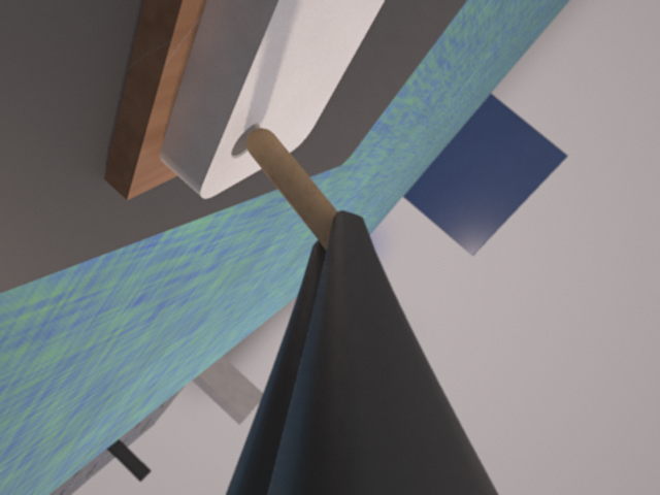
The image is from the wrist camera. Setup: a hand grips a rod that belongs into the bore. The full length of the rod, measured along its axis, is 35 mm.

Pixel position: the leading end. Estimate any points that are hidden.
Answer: (253, 133)
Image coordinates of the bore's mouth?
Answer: (247, 140)
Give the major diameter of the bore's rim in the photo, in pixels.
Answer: 41
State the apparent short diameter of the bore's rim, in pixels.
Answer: 15
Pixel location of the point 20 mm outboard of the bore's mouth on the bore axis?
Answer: (318, 203)
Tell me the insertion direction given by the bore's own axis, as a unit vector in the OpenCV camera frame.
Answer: [-0.75, -0.66, 0.09]
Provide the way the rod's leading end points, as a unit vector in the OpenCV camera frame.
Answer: [-0.61, -0.76, 0.22]
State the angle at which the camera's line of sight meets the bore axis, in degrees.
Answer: 70
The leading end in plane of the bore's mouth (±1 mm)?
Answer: yes
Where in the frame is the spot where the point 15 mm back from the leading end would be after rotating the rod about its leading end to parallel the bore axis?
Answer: (307, 180)
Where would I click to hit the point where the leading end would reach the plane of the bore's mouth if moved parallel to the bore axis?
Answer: (252, 132)
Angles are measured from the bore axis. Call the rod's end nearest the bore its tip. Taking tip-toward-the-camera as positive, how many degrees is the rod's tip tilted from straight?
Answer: -8 degrees
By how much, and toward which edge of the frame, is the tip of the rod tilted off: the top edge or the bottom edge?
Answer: 9° toward the top edge
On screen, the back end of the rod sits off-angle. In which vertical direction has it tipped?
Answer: Down
